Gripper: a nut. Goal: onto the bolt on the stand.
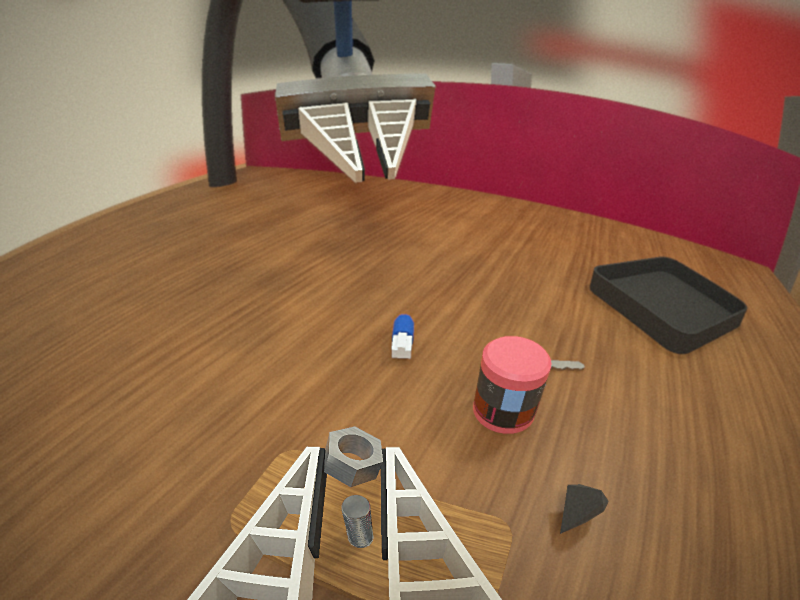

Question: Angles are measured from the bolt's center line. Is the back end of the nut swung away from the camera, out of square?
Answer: Yes
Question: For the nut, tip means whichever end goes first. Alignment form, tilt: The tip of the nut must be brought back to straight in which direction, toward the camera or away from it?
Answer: The tip must be brought back 5° away from the camera.
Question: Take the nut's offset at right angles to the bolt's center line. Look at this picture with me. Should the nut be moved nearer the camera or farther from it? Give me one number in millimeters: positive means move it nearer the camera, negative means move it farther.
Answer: +5.3 mm
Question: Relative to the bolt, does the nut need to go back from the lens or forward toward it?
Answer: Forward toward the lens, 5.3 mm.
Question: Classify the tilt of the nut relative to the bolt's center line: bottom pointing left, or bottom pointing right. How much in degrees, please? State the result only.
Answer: 17° left
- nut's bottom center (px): (349, 465)
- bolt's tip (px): (355, 506)
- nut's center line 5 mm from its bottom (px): (353, 454)
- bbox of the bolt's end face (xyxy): [341, 494, 370, 518]
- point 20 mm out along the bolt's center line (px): (350, 473)
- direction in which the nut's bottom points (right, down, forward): [-0.29, 0.89, 0.35]
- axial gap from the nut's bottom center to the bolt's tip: 17.1 mm
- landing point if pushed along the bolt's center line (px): (353, 493)
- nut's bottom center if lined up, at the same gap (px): (351, 479)
